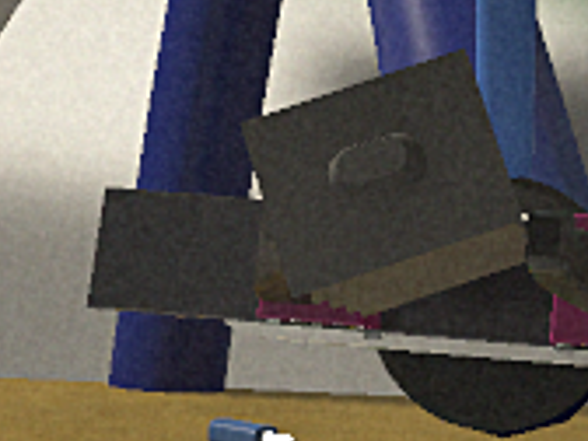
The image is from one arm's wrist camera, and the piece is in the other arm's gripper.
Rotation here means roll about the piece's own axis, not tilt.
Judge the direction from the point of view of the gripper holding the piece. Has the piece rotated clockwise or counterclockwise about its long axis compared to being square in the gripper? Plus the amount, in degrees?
24° clockwise
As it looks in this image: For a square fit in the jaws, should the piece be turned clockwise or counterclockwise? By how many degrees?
24° clockwise
